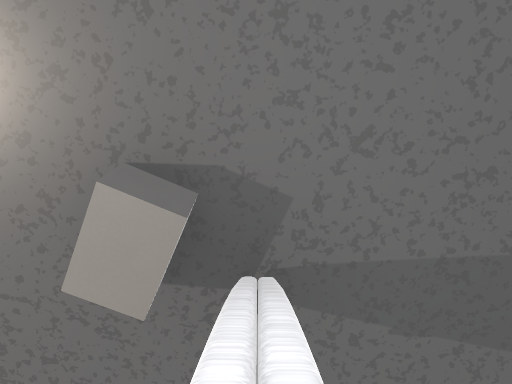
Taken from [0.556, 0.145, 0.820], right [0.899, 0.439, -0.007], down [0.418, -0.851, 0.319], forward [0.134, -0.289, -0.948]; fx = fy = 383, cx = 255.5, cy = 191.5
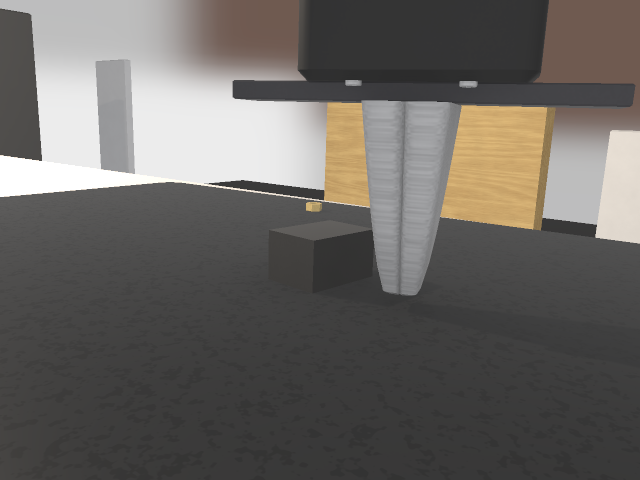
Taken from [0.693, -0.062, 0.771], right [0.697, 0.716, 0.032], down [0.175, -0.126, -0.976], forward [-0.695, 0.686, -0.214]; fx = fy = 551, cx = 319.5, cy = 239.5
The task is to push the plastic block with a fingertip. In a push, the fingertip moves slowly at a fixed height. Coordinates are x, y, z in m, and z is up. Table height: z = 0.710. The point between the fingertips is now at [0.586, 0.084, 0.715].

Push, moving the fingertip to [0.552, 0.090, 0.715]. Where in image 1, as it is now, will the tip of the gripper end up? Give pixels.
[167, 230]

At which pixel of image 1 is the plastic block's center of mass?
[133, 239]

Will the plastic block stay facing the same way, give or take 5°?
No.

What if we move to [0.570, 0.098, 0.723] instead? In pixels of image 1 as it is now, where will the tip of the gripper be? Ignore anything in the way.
[228, 245]

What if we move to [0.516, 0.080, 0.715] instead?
[41, 211]
